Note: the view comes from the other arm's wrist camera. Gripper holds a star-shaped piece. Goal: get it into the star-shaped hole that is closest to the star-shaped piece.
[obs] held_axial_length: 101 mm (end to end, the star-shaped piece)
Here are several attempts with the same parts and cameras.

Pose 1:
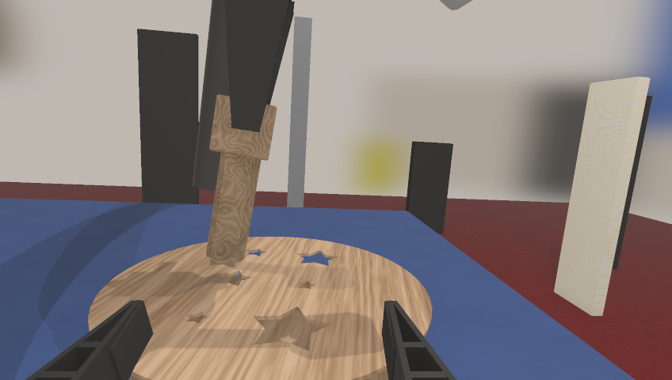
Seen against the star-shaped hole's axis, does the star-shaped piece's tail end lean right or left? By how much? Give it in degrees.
7.6° right

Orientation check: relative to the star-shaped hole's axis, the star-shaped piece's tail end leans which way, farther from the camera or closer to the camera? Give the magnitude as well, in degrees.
3.1° closer

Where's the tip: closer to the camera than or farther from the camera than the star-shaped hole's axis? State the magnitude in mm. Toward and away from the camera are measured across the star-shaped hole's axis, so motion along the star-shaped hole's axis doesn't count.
1 mm closer

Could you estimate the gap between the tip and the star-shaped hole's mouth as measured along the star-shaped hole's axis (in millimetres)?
13

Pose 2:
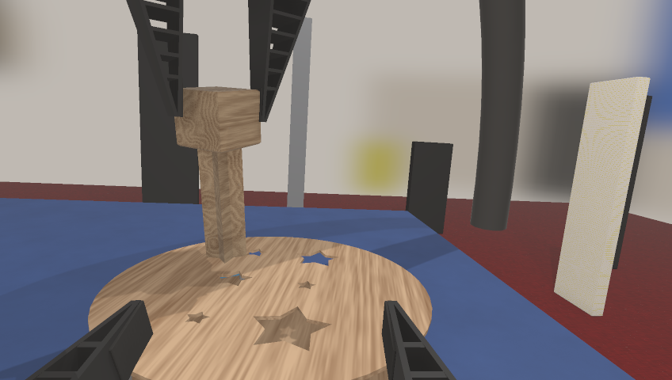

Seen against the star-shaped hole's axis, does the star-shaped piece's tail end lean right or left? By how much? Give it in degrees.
3.6° left

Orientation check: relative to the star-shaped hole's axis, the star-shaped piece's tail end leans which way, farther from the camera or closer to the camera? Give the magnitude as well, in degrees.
8.3° closer

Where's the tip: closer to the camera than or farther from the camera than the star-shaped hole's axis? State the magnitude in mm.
2 mm closer

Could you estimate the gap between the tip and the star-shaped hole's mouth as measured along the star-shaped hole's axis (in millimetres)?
18

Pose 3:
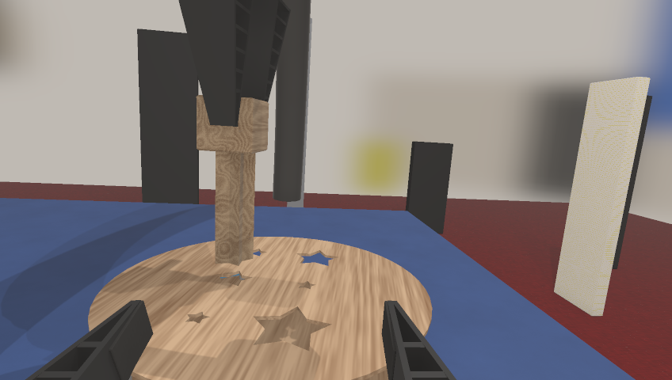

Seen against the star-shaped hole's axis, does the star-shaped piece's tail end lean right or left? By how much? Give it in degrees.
0.0°

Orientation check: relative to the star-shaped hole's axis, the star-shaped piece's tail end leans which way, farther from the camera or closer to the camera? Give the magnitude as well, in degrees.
0.0°

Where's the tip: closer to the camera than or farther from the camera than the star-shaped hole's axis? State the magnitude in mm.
0 mm

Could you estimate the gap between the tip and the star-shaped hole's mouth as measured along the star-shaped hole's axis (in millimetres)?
13

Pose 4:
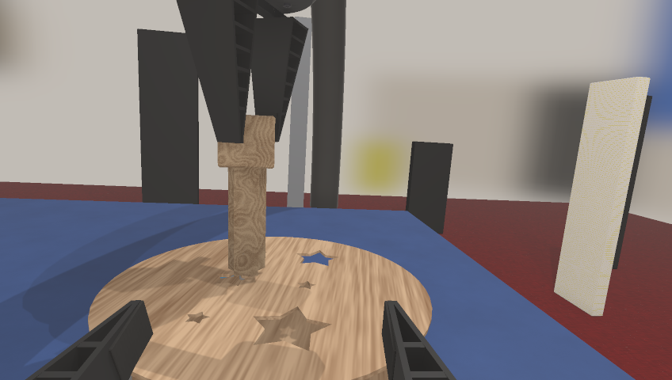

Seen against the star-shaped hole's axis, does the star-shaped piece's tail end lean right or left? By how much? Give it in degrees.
0.7° left

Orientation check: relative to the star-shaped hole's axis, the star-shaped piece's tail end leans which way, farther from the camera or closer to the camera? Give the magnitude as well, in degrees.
0.8° farther

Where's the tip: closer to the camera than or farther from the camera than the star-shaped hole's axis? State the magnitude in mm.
4 mm farther

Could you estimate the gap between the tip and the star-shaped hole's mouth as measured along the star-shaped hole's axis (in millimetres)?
4

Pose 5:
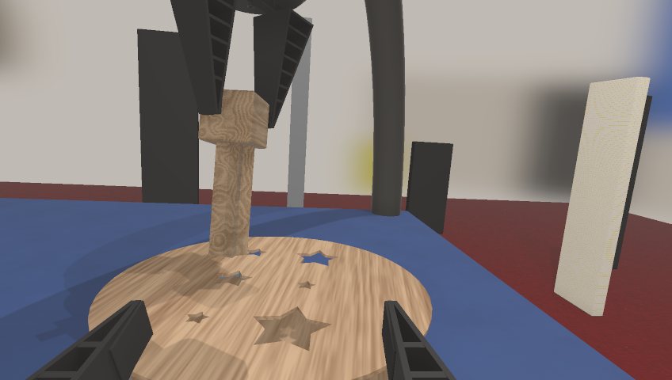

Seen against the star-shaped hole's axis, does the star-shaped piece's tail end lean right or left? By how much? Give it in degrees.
3.1° right

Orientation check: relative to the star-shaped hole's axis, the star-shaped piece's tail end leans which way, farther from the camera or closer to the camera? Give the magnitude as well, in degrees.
9.5° farther

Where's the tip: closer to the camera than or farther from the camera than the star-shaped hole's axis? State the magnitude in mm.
1 mm closer

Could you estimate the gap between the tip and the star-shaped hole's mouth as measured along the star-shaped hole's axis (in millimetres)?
17

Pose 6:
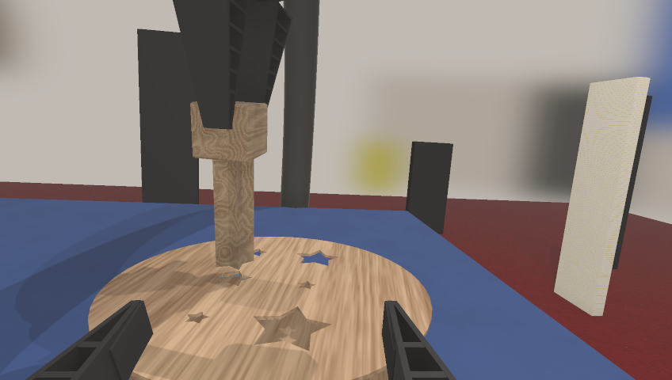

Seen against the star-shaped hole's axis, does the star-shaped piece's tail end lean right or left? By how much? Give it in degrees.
1.6° left

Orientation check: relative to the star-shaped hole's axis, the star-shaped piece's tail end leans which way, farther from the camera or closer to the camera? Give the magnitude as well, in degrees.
5.9° closer

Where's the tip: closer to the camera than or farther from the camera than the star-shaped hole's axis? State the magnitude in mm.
2 mm farther

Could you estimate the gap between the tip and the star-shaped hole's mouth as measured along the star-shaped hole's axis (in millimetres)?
11

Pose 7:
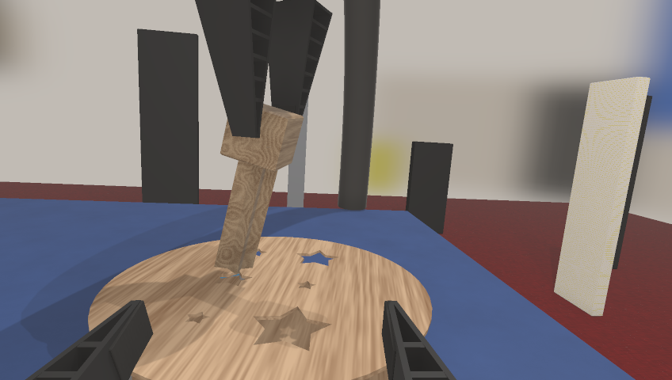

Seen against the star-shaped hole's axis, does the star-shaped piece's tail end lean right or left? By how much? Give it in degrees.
11.1° right

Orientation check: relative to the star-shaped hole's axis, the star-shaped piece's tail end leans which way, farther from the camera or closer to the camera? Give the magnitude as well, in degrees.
8.3° closer

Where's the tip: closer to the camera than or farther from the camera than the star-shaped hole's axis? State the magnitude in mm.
4 mm closer

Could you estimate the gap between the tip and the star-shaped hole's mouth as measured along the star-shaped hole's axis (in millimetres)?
11

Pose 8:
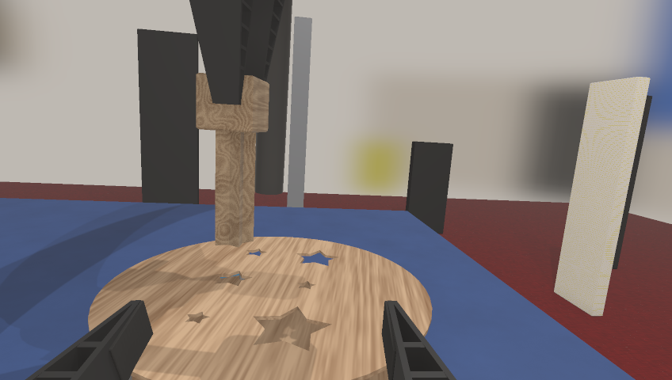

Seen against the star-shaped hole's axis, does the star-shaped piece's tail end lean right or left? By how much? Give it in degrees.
0.0°

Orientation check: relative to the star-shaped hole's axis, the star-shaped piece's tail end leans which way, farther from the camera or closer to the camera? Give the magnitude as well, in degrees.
0.0°

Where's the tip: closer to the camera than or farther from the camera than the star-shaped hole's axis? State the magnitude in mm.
0 mm

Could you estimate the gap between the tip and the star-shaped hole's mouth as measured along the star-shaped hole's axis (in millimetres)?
25
